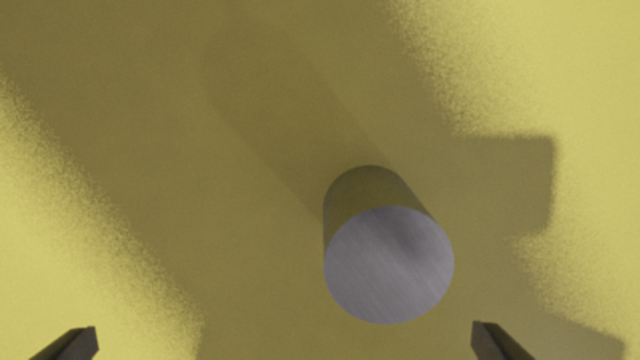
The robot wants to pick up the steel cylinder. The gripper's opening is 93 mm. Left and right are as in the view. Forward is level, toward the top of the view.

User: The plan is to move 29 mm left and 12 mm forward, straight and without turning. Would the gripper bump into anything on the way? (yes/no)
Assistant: no

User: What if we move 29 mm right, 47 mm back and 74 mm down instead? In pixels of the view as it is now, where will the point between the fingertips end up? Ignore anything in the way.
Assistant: [364, 320]

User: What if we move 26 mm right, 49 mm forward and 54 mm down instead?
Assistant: [368, 116]
